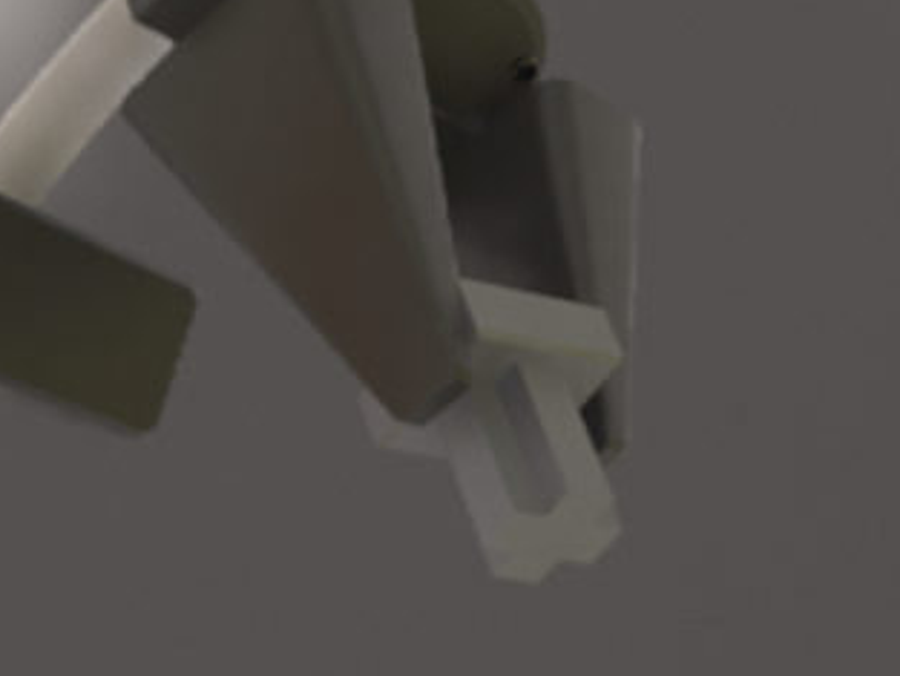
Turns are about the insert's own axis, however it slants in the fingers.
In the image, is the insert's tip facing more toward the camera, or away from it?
toward

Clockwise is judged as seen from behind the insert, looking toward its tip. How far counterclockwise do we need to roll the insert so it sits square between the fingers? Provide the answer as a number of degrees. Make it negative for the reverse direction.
13.6
